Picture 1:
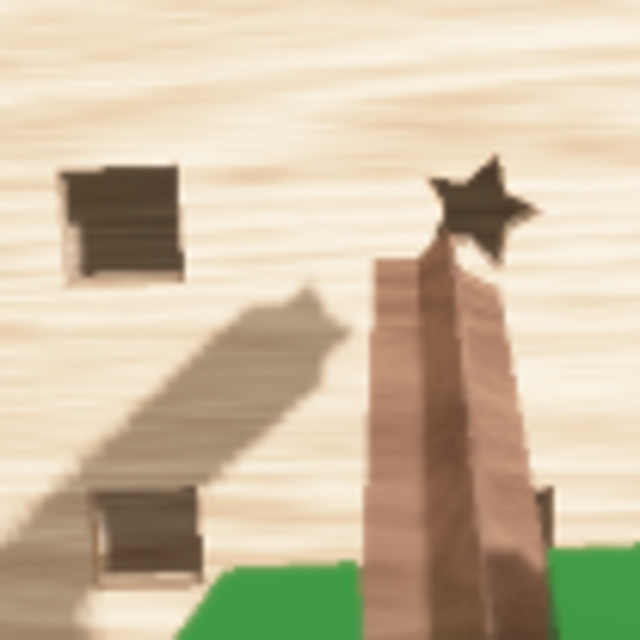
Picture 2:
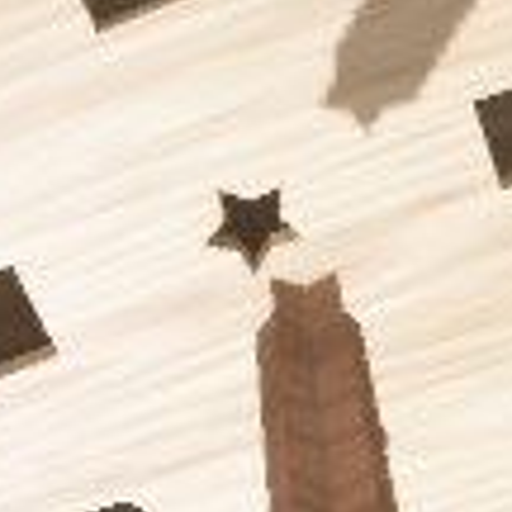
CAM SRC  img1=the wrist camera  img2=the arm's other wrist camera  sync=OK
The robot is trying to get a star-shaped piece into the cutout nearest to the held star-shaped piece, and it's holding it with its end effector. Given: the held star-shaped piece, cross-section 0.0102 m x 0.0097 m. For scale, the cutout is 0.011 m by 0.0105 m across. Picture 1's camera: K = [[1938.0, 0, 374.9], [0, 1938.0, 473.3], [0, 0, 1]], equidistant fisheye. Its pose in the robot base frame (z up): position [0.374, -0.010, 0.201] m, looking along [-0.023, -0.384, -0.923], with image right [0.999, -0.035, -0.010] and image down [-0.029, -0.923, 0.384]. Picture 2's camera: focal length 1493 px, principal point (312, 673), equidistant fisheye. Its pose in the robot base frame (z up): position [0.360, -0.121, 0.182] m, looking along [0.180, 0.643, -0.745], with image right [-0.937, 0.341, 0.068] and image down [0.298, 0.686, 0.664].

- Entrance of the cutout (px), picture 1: (478, 214)
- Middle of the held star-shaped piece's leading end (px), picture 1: (431, 291)
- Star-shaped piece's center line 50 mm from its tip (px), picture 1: (447, 564)
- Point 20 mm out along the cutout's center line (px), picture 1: (488, 278)
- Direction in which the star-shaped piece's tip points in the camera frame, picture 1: [0.01, -0.38, 0.92]
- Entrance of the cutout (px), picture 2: (252, 227)
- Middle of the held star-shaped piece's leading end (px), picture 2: (306, 313)
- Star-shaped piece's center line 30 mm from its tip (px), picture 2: (331, 492)
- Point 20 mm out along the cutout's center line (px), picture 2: (260, 312)
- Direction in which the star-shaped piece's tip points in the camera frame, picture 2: [-0.07, -0.66, 0.74]
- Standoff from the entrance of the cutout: 23.4 mm
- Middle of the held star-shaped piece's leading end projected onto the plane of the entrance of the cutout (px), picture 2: (292, 213)
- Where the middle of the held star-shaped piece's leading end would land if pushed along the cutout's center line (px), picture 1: (427, 214)

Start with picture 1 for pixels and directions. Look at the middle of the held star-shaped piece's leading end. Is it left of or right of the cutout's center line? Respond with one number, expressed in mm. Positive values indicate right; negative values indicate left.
-4.6

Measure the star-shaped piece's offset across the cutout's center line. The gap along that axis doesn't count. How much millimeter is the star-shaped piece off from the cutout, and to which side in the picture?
4.6 mm to the left

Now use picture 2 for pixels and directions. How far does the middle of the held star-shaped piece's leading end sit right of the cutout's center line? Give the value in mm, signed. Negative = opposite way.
4.4

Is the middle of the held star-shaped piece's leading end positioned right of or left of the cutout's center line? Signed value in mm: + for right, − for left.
4.4
